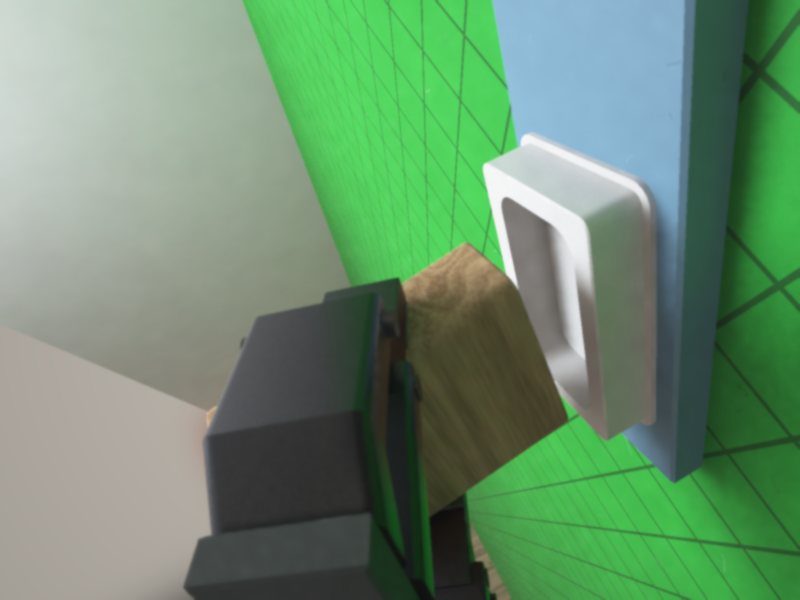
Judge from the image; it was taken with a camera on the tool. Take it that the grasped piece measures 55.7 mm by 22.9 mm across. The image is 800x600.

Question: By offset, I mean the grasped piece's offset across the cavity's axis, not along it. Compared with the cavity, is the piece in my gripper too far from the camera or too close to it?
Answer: It's too close to the camera.
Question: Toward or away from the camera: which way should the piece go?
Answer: Away from the camera
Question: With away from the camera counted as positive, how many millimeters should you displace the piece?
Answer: 2.7 mm
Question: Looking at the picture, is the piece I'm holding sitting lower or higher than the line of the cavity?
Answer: lower
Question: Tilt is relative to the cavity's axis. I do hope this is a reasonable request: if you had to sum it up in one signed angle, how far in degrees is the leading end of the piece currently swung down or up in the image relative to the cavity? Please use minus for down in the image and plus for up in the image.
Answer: +5°
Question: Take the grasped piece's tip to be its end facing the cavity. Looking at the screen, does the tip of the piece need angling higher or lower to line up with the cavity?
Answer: Lower
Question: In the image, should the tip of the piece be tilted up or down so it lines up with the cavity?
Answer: down
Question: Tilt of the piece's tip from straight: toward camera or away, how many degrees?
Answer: Toward, 6°
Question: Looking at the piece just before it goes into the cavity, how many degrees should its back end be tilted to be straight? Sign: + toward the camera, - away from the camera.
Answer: +6°
